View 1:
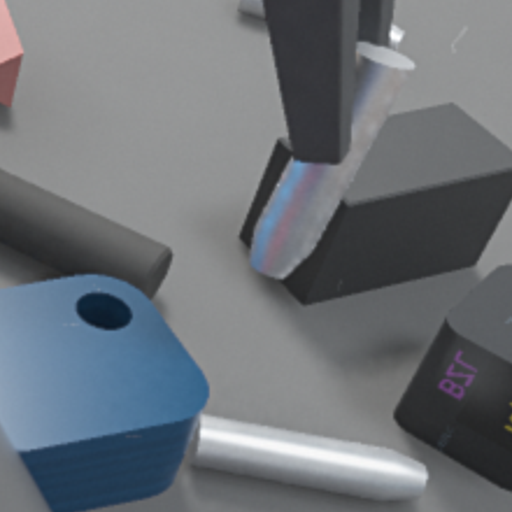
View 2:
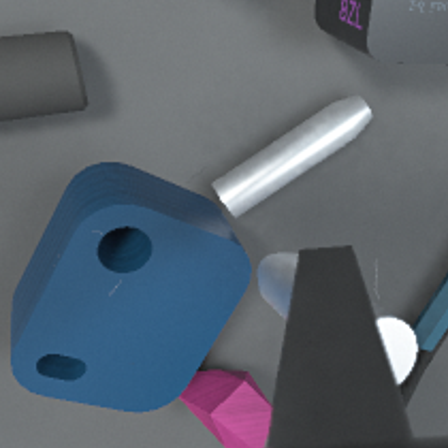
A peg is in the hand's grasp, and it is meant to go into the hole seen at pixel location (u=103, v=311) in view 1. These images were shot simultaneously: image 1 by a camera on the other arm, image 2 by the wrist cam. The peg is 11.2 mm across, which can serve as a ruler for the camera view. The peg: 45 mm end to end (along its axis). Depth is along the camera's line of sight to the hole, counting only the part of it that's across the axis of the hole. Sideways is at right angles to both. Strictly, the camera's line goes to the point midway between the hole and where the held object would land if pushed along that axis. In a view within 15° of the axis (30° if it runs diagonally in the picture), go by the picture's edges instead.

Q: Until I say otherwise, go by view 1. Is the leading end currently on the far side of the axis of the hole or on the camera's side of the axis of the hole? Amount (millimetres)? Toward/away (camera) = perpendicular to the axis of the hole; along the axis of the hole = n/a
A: 3 mm to the camera's side
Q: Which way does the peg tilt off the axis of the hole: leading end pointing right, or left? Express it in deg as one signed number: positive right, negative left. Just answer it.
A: -5.7
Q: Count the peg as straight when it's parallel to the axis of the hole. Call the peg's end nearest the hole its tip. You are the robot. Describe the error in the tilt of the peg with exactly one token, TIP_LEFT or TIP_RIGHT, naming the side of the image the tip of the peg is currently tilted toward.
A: TIP_LEFT
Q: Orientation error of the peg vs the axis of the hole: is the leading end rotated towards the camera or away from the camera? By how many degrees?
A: 14.7° towards
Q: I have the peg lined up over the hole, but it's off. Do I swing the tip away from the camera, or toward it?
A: Away from the camera.
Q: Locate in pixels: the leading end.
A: (267, 267)
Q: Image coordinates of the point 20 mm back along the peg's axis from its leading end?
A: (316, 178)
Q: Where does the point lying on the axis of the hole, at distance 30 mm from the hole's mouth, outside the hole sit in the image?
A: (138, 203)
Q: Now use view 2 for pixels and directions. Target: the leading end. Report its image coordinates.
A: (274, 271)
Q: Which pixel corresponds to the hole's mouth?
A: (125, 250)
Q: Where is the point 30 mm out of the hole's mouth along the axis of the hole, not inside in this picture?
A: (146, 327)
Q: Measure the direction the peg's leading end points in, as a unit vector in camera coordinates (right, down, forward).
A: [-0.40, -0.24, 0.89]
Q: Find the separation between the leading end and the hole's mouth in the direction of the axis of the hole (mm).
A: 26
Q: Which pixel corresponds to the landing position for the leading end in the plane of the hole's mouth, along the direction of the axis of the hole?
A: (238, 214)
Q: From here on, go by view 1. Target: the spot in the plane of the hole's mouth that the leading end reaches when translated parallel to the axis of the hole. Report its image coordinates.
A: (228, 361)
